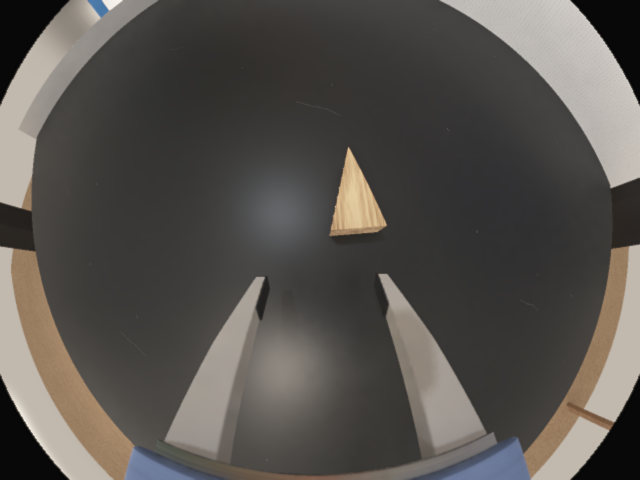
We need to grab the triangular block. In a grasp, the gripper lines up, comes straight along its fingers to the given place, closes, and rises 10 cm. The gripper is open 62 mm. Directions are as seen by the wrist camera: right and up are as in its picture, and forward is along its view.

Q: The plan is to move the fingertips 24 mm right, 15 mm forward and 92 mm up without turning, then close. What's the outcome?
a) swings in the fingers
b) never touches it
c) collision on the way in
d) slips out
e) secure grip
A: b

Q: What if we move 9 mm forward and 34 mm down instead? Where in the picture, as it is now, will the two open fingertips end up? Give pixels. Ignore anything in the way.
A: [274, 330] and [368, 328]

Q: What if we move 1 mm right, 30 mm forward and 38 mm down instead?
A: [282, 323] and [364, 320]

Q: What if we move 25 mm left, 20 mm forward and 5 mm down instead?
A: [241, 282] and [330, 282]

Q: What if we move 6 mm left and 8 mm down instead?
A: [259, 294] and [364, 292]
